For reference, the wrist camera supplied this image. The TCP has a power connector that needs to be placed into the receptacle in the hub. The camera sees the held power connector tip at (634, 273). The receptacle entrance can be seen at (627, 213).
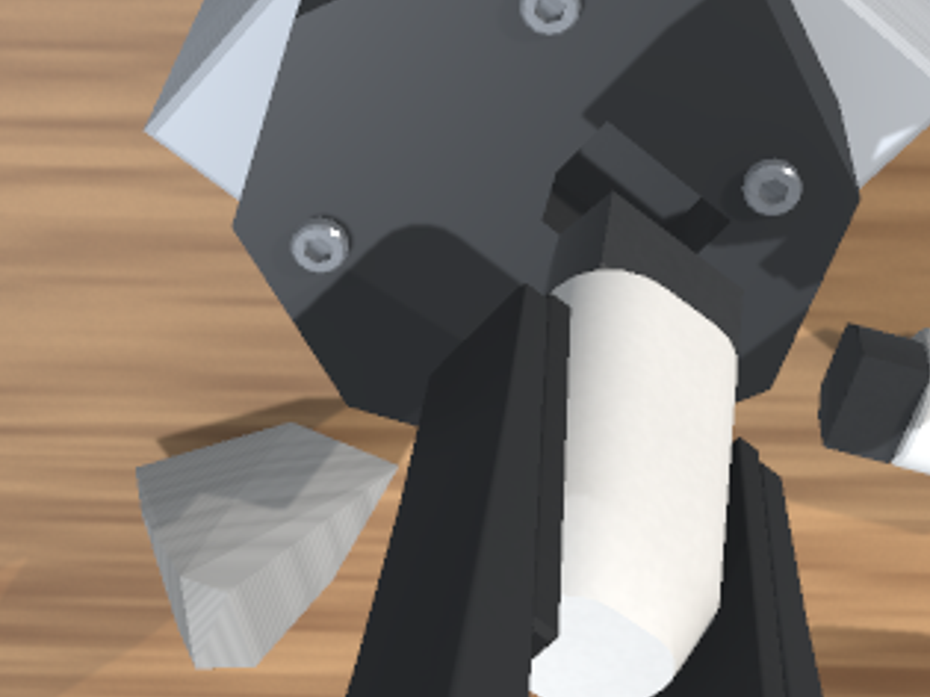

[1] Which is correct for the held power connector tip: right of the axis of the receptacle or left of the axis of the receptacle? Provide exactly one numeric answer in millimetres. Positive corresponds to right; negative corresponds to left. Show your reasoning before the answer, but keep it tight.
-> Leading end at (634, 273), receptacle at (627, 213)
Gap along the axis ≈ 13.8 mm
Pushed straight in, it lands at (633, 193)
Its miss has a component of 6.6 px right
Scale that way ≈ 11.3 px/mm
Offset = 6.6 / 11.3 = 0.6 mm
=> 0.6
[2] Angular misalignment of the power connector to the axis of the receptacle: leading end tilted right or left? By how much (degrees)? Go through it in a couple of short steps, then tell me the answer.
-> Leading end at (634, 273)
30 mm back along its center line: (595, 552)
If it were straight, that would be at (639, 497)
The difference has a component of 44.5 px left
At about 14.35 px/mm, that's 44.5 / 14.35 = 3.1 mm
Its tail end leans asin(3.1 / 30) = 6° that way, so its leading end points right
=> Right, 6°
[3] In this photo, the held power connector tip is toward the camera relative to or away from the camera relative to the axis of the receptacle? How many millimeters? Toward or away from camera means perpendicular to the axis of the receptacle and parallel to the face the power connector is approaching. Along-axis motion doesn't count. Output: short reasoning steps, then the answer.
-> Leading end at (634, 273), receptacle at (627, 213)
Gap along the axis ≈ 13.8 mm
Pushed straight in, it lands at (633, 193)
Its miss has a component of 20.5 px toward the camera
Scale that way ≈ 9.9 px/mm
Offset = 20.5 / 9.9 = 2.1 mm
=> Toward, 2.1 mm
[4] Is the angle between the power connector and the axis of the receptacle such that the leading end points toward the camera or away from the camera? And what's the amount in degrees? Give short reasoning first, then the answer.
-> If it were straight, the power connector would be seen about 31° from end-on
It's seen about 41° from end-on
Its tail end leans 41 - 31 = 10° away from the camera, so its leading end points toward the camera
=> Toward, 10°
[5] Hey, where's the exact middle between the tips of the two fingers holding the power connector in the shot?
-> (607, 415)
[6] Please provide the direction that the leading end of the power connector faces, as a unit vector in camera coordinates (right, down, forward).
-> [0.12, -0.63, 0.77]
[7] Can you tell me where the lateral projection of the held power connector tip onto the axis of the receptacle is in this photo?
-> (628, 295)
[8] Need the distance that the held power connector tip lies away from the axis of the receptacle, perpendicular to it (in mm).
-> 2.2 mm
